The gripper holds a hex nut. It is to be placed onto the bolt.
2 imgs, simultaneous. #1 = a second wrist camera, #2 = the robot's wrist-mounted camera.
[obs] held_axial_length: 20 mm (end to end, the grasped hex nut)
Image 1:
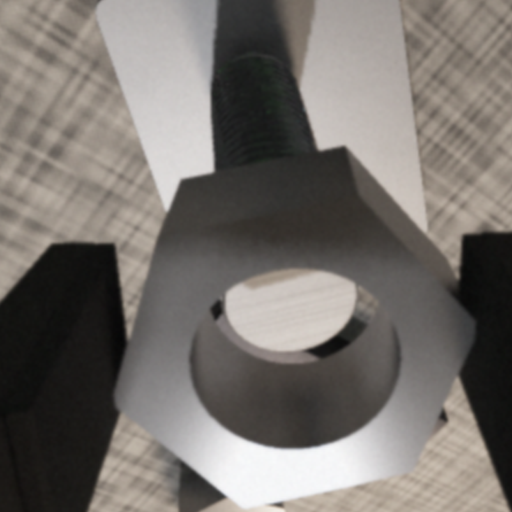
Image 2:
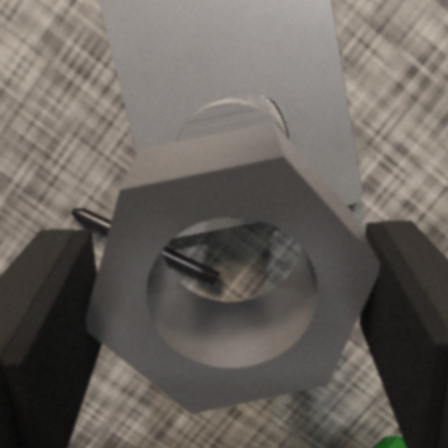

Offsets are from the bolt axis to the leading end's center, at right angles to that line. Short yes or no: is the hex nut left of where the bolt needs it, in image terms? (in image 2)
No
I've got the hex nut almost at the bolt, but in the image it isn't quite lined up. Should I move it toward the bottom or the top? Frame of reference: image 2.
top
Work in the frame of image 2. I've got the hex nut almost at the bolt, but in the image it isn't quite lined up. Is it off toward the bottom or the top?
bottom
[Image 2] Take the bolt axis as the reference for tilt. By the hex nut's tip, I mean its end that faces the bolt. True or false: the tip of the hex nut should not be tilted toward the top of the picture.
True
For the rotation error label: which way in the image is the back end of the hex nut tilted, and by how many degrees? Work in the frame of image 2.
Right, 5.3°
